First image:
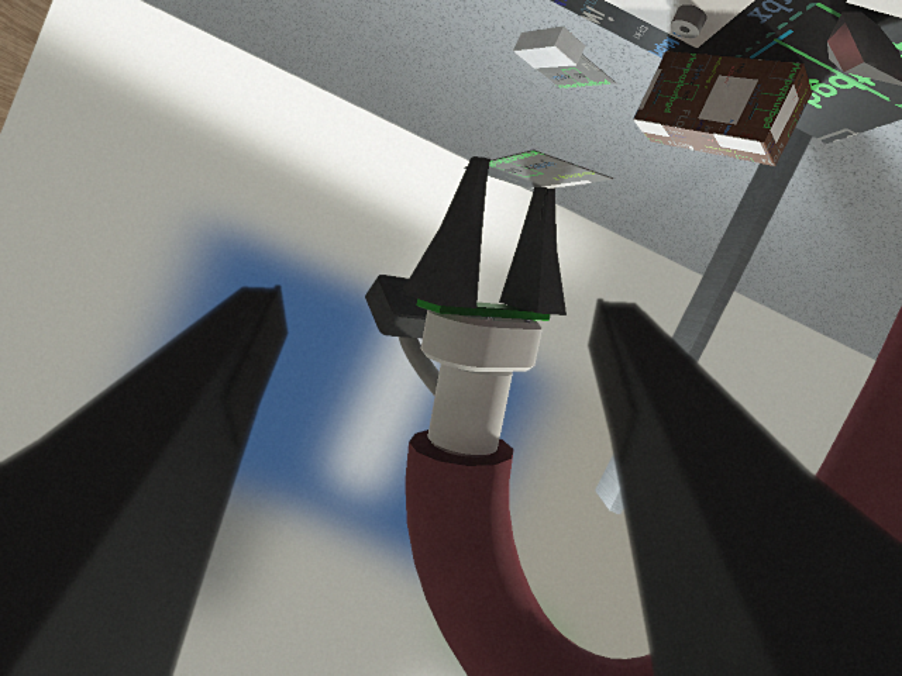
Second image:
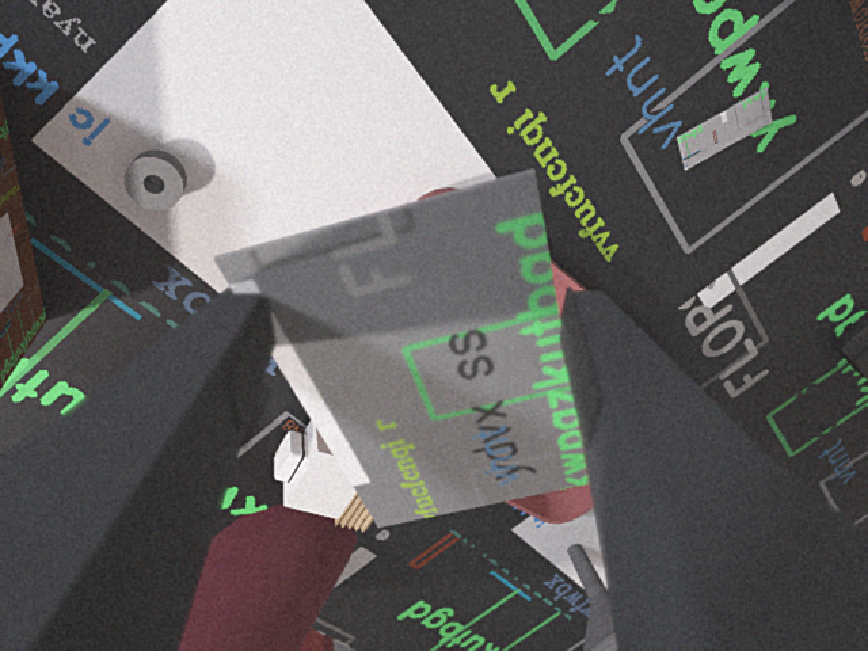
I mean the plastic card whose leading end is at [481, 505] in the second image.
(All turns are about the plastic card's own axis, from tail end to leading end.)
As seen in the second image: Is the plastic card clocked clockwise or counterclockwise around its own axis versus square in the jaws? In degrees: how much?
Counterclockwise, 6°
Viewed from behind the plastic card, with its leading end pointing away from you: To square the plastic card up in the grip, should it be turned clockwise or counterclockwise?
Clockwise
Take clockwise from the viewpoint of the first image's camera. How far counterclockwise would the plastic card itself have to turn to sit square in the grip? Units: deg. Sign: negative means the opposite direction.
6
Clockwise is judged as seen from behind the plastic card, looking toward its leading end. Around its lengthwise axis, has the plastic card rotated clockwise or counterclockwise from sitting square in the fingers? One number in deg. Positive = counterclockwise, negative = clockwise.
6
